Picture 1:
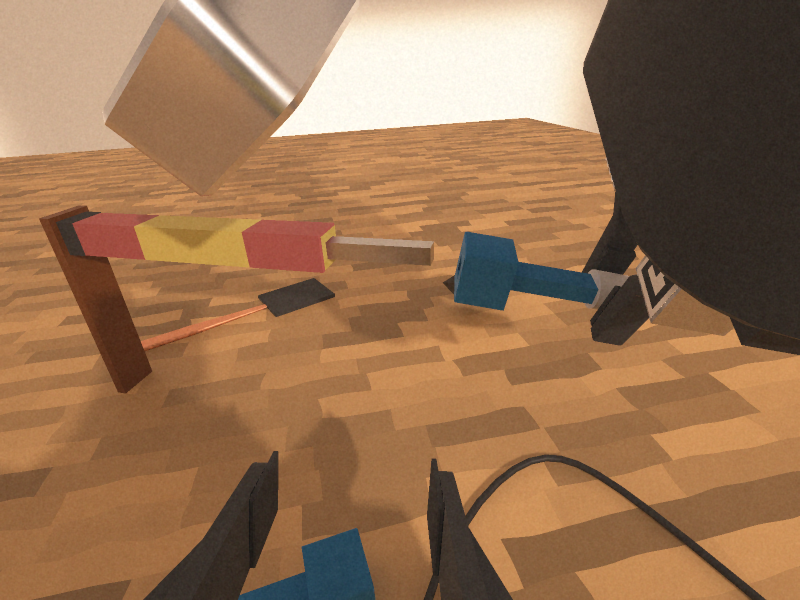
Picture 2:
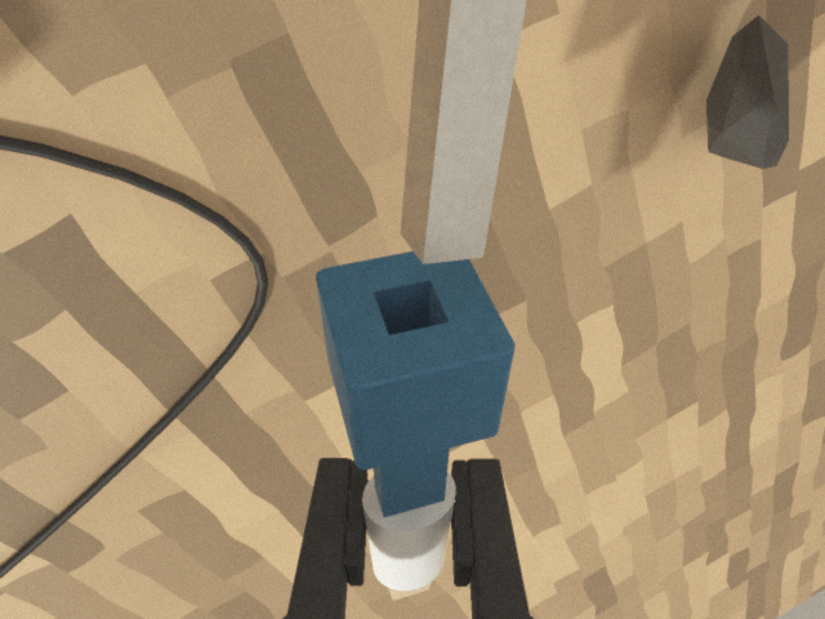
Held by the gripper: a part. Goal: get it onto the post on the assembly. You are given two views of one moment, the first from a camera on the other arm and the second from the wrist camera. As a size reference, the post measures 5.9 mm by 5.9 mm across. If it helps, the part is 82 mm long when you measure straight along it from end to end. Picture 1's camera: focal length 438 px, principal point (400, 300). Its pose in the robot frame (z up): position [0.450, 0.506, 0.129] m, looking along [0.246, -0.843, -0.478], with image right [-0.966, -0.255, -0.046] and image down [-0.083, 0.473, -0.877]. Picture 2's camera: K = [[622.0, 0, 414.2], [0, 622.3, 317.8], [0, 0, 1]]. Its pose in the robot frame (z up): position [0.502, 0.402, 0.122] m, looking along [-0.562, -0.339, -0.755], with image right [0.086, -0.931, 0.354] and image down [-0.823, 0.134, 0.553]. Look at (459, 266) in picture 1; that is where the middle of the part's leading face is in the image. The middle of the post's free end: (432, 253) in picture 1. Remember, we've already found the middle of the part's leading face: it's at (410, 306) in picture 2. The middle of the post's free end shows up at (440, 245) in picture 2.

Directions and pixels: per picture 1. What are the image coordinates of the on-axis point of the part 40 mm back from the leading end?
(586, 288)
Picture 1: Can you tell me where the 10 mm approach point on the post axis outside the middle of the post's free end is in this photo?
(463, 255)
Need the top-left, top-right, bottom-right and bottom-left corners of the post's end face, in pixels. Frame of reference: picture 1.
(434, 241), (434, 258), (430, 265), (430, 248)
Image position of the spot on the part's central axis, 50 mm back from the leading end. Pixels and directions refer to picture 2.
(409, 518)
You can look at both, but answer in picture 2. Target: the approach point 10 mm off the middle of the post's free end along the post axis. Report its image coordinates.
(430, 332)
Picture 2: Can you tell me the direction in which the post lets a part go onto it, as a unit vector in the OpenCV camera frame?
[0.09, -0.82, -0.56]
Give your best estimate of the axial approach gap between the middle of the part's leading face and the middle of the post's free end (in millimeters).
9 mm
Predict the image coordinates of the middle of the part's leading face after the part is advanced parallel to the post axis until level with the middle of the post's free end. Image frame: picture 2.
(418, 230)
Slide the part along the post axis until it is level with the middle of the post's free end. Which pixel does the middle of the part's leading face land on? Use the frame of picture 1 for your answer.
(431, 264)
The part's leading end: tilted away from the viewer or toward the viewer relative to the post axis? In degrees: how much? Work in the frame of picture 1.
Toward, 12°
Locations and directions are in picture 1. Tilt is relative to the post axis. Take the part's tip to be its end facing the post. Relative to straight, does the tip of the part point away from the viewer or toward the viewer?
toward
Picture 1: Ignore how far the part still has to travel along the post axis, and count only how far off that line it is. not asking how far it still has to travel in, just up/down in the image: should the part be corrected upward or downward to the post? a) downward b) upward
b
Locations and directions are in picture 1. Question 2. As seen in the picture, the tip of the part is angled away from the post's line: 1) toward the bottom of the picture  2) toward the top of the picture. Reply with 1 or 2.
2
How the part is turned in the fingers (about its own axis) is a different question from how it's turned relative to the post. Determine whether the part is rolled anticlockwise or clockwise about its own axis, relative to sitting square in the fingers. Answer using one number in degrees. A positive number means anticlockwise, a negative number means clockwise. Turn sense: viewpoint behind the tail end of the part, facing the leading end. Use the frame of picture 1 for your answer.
-17
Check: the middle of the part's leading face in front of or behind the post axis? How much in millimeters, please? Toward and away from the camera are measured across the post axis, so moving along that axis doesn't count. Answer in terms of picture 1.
0 mm
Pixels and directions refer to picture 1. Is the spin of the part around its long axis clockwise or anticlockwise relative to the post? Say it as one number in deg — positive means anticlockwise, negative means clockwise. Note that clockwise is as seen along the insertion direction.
+3
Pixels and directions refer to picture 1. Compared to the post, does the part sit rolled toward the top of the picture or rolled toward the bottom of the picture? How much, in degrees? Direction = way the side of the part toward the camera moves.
Down, 3°
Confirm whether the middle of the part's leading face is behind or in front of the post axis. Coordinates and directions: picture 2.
Behind
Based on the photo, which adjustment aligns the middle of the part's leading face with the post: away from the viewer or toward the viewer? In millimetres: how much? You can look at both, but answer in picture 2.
Toward, 3 mm
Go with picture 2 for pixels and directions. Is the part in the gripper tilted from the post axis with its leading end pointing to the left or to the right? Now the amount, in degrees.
Left, 3°
